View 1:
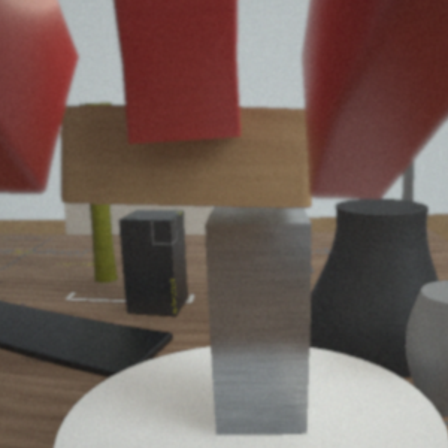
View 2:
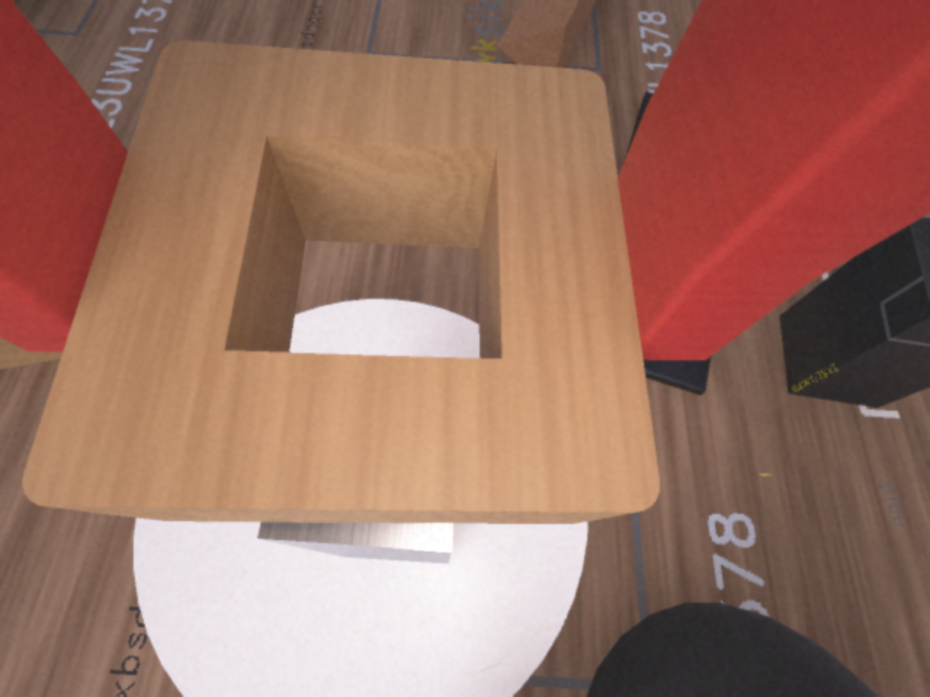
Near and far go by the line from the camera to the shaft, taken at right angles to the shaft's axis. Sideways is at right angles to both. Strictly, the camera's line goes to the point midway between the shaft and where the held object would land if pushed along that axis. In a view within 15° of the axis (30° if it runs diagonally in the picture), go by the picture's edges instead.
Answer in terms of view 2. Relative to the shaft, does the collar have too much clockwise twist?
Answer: No.
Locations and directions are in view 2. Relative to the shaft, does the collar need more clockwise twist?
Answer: Yes.
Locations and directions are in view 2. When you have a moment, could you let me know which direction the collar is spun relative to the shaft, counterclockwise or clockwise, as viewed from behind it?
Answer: Counterclockwise
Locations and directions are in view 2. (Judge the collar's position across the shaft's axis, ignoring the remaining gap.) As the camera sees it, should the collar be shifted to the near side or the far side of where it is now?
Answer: the near side
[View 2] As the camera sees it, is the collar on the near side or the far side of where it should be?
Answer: the far side
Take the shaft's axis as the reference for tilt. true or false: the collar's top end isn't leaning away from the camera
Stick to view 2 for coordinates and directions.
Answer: true
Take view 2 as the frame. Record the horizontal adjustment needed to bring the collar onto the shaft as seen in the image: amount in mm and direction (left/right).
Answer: 8.7 mm left
